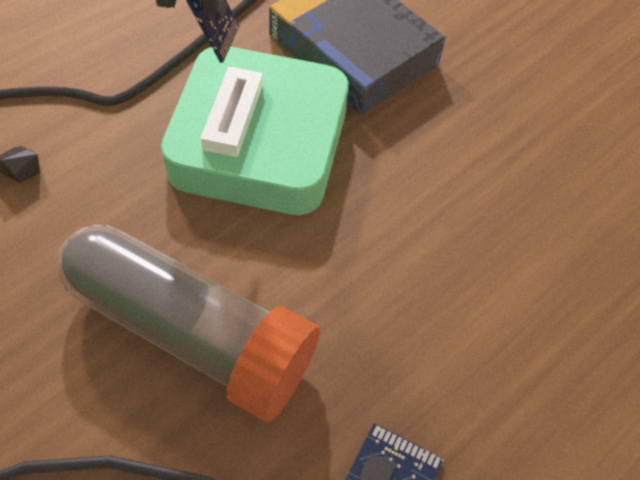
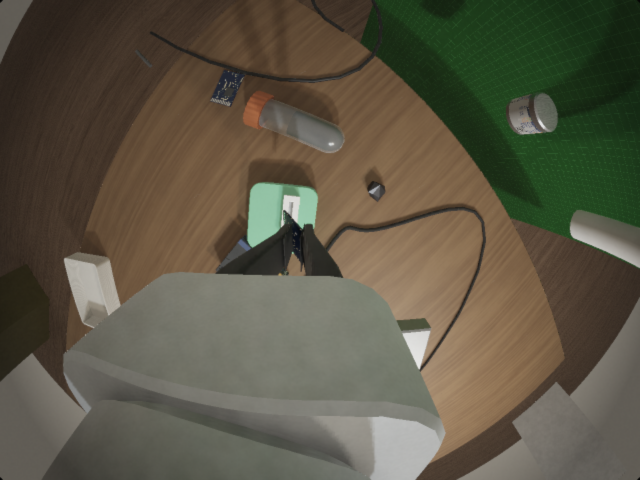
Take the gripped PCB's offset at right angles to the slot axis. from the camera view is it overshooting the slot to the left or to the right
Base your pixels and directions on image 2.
to the left
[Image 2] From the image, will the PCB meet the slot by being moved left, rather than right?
No
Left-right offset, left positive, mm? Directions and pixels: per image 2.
0.7 mm
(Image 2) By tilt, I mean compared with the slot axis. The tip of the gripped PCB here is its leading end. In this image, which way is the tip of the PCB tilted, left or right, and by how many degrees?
Left, 27 degrees
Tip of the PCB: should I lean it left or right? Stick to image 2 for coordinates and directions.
Right.
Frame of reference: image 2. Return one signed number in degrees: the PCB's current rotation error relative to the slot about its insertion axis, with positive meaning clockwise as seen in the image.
-7
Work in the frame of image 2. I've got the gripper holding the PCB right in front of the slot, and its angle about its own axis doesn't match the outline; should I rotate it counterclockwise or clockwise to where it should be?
Rotate it 7° clockwise.
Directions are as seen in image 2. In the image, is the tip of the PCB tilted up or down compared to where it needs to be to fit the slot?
up
